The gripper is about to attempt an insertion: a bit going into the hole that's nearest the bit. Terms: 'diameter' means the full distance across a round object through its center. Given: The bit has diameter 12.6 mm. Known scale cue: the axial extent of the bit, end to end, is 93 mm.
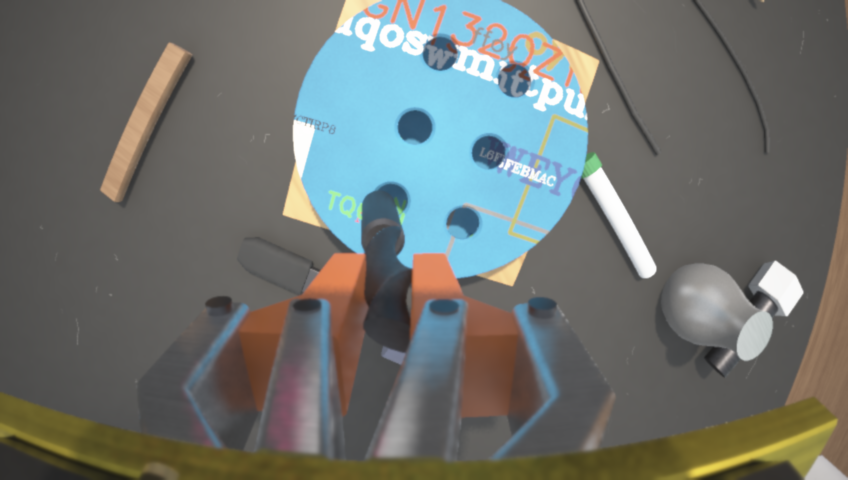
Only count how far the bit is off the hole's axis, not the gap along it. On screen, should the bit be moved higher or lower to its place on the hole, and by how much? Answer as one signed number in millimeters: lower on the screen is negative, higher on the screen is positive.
+2 mm
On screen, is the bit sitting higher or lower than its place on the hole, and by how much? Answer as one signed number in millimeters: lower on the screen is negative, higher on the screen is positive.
-2 mm
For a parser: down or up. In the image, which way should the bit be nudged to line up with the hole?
up
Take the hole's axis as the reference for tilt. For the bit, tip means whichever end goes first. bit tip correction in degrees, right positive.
6.9
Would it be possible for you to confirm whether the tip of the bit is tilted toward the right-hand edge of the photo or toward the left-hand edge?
It is tilted toward the left-hand edge.
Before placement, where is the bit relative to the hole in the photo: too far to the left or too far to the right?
It's too far to the left.
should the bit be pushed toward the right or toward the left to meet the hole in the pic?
toward the right
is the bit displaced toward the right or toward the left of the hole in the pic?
toward the left
